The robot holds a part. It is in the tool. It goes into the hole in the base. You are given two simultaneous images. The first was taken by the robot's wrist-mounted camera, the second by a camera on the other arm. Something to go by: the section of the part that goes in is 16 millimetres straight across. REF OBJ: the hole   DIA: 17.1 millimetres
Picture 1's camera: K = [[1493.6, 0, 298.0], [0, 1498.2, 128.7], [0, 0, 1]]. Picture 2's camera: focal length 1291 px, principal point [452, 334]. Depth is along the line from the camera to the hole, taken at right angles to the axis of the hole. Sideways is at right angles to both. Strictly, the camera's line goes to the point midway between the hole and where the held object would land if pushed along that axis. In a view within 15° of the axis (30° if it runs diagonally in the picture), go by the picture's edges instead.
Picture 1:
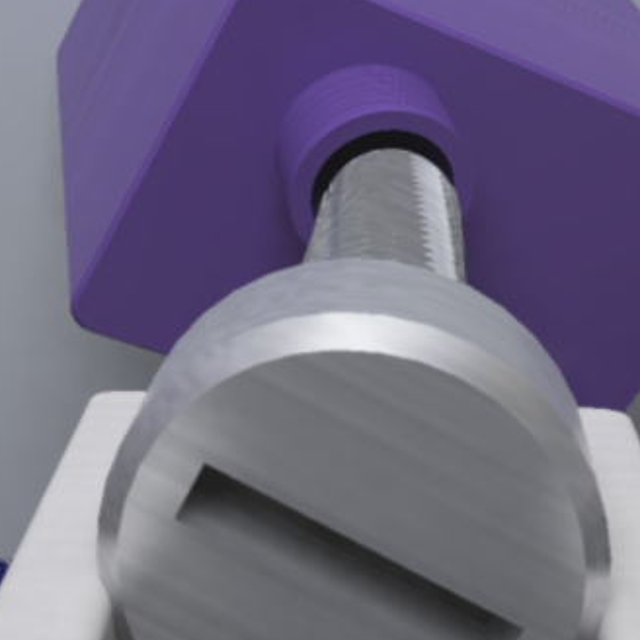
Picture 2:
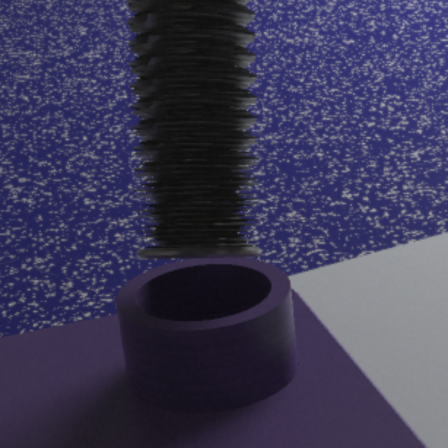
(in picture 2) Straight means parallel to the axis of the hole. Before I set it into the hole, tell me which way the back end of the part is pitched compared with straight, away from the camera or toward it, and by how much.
Away from the camera by 23°
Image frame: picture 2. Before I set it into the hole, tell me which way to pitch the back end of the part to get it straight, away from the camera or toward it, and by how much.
Toward the camera by 23°
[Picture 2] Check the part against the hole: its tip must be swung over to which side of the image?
Right
